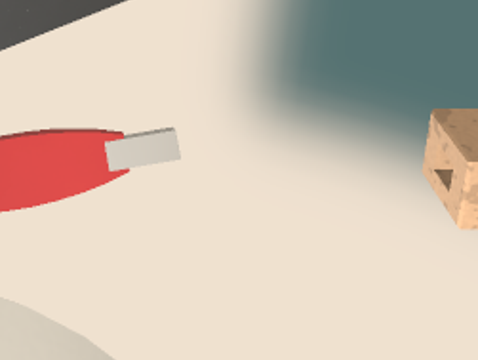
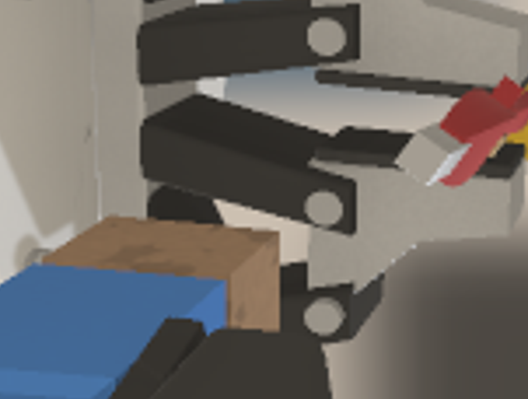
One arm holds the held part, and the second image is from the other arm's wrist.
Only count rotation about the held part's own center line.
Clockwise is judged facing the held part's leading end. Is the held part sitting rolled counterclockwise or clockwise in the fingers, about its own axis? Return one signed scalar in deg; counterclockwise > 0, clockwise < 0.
-31
